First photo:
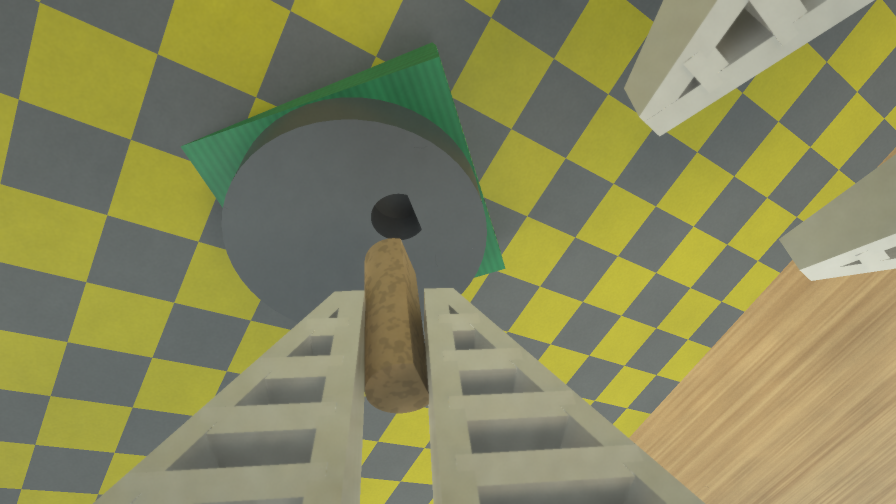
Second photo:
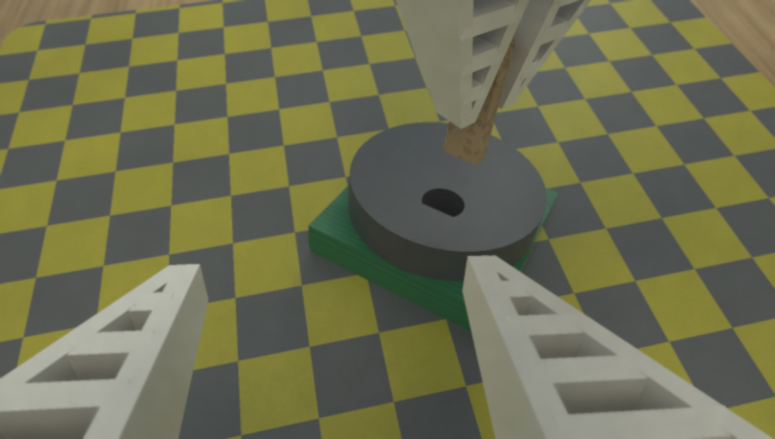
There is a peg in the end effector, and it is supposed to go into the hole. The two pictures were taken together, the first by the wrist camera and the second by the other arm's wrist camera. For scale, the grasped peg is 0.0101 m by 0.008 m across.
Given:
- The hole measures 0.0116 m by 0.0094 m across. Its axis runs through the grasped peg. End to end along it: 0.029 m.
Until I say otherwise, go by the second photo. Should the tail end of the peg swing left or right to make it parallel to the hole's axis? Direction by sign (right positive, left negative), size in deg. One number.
1

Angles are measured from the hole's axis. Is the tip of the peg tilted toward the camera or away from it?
away

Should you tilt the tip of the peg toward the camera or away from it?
toward

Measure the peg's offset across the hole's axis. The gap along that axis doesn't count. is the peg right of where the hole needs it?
yes

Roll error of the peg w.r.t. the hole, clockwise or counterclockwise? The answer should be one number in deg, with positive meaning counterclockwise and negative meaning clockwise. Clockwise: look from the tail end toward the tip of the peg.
-1
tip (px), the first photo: [393, 261]
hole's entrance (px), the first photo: [398, 217]
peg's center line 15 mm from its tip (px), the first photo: [397, 318]
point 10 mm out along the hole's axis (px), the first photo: [399, 245]
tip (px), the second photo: [464, 151]
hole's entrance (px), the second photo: [443, 202]
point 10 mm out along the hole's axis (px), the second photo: [449, 173]
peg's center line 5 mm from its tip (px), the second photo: [468, 135]
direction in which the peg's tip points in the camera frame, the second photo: [-0.07, 0.68, 0.73]
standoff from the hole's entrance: 17.5 mm
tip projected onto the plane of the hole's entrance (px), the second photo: [451, 205]
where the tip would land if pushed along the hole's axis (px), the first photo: [393, 209]
